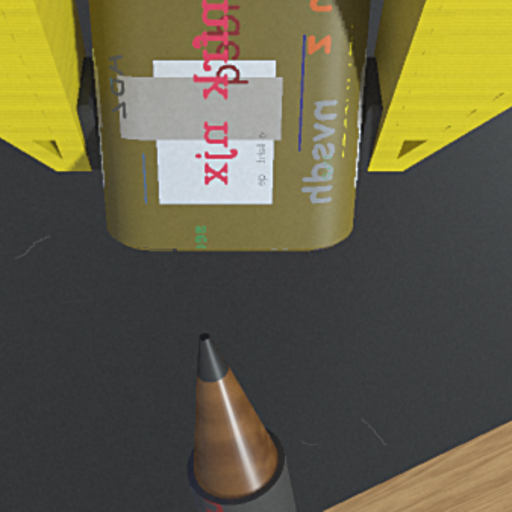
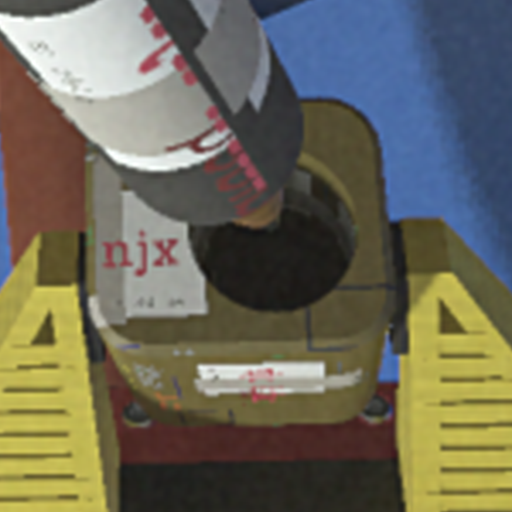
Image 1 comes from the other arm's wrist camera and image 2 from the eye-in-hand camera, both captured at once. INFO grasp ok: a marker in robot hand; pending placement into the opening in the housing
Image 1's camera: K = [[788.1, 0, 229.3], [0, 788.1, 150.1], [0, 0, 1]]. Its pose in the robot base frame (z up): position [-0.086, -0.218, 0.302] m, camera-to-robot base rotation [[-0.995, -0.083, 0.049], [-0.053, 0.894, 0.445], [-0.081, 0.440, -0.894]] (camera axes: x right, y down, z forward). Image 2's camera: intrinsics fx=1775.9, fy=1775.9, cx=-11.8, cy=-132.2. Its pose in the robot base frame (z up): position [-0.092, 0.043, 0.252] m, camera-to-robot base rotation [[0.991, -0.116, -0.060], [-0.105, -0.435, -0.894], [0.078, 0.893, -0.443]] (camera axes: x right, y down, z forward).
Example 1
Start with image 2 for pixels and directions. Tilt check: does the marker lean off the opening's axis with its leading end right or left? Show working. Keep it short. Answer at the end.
Leading end at (270, 221)
50 mm back along its center line: (146, 41)
If it were straight, that would be at (259, 58)
The difference has a component of 112.5 px left
At about 12.97 px/mm, that's 112.5 / 12.97 = 8.7 mm
Its rear end leans asin(8.7 / 50) = 10° that way, so its leading end points right
Answer: right

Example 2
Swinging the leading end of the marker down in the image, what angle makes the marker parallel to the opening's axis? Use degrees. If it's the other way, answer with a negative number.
-2

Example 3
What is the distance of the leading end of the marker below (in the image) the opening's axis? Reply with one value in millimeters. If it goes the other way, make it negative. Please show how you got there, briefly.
Leading end at (270, 221), opening at (271, 228)
Gap along the axis ≈ 21.2 mm
Pushed straight in, it lands at (273, 268)
Its miss has a component of 40.7 px down in the image
Scale that way ≈ 8.82 px/mm
Offset = 40.7 / 8.82 = 4.6 mm
Answer: 4.6
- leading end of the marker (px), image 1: (204, 336)
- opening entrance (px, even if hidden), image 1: (202, 203)
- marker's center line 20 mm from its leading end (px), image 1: (226, 426)
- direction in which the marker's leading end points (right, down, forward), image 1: [-0.17, -0.86, -0.47]
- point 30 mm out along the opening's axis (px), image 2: (267, 152)
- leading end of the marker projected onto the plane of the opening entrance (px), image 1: (202, 219)

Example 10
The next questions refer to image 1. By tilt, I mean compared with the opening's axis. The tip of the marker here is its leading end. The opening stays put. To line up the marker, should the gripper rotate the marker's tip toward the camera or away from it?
Rotate the tip 2° away from the camera.
